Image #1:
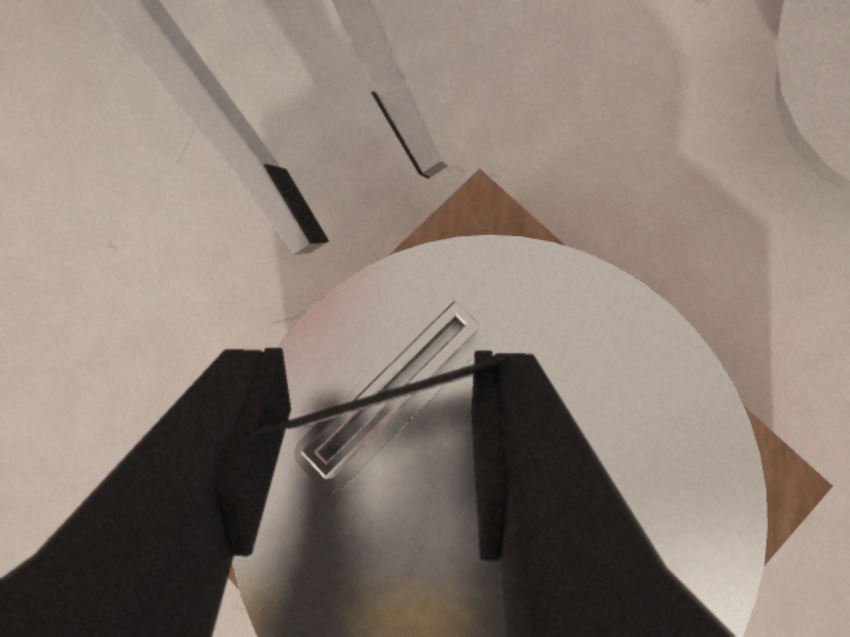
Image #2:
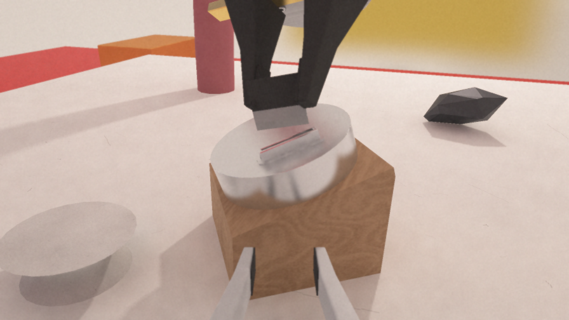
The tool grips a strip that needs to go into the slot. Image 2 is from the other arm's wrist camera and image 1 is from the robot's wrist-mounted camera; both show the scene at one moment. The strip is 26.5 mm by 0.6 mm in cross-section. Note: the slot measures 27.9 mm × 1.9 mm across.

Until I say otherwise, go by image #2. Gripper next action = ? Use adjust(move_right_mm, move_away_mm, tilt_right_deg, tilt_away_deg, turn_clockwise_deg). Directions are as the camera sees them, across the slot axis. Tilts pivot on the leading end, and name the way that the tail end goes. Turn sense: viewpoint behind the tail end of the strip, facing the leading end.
adjust(0.4, -2.5, -4, -4, -29)

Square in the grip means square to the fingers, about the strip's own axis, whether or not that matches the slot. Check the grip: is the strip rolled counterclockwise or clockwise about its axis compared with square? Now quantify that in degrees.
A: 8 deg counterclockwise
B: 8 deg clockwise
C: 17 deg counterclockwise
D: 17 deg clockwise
C
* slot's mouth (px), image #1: (392, 387)
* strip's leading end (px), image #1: (401, 395)
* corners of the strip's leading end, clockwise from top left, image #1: (310, 420), (491, 365), (492, 370), (311, 424)
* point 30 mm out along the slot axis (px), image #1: (369, 352)
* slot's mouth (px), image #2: (287, 139)
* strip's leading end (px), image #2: (282, 127)
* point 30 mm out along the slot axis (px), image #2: (269, 82)
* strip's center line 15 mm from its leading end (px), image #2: (275, 98)
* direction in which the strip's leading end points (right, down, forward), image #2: [0.21, 0.89, 0.41]
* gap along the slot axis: 5.8 mm
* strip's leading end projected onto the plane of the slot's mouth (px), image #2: (285, 137)
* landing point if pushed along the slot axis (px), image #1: (404, 399)

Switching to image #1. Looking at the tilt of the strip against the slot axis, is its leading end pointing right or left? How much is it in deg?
1 deg right
